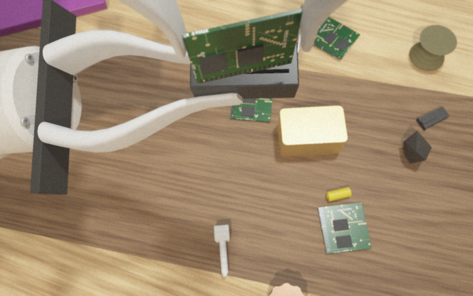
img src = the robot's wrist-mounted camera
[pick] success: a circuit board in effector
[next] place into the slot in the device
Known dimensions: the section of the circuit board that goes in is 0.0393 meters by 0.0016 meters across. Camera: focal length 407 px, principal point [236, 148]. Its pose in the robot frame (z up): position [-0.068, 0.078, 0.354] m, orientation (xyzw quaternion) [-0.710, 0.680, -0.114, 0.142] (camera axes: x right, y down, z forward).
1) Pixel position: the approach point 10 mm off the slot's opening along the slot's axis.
[243, 63]
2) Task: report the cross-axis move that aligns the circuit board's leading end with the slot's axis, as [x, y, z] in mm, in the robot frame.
[3.8, 0.5, 0.8]
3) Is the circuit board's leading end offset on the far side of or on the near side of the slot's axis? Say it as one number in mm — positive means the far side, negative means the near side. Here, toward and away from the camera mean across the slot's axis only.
-4
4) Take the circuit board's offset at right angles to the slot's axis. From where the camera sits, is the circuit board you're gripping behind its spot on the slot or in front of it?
In front
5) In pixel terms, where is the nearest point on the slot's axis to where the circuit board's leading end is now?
[243, 63]
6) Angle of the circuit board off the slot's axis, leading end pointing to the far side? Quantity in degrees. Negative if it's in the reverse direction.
-4
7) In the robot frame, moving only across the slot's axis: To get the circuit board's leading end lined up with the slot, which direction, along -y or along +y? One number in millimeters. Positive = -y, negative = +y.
-1
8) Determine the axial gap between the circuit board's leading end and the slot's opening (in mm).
11 mm
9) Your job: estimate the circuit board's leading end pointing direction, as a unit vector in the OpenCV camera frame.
[0.03, 0.23, 0.97]
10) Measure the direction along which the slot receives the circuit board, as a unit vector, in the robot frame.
[0.21, 0.01, -0.98]
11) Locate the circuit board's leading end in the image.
[244, 72]
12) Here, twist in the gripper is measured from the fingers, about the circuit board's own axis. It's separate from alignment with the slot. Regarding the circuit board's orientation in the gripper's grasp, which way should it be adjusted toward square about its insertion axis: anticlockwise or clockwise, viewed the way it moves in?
Clockwise
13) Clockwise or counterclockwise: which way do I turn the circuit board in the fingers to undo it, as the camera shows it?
clockwise
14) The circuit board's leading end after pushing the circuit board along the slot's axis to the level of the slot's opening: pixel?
[244, 80]
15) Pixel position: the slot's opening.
[243, 72]
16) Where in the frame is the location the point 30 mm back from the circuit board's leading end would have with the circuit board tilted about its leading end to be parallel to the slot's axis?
[242, 41]
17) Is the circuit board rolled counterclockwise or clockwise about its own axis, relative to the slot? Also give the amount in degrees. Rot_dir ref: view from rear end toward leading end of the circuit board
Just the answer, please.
counterclockwise, 12°
